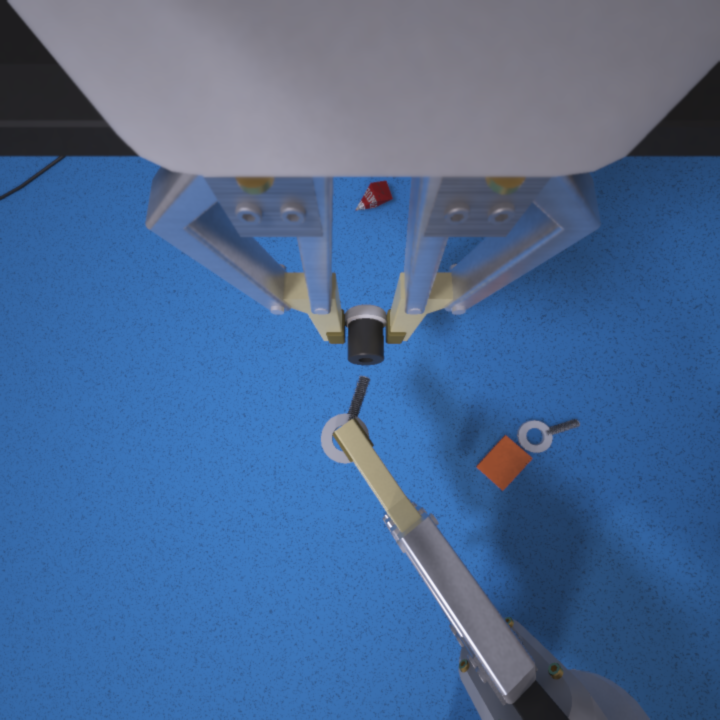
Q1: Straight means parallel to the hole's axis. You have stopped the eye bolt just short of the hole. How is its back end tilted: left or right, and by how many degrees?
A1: Left, 18°
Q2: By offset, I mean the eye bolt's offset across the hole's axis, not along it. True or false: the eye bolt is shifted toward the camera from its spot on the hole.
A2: False
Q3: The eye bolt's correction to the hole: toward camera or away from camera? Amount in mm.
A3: Toward camera, 13 mm.
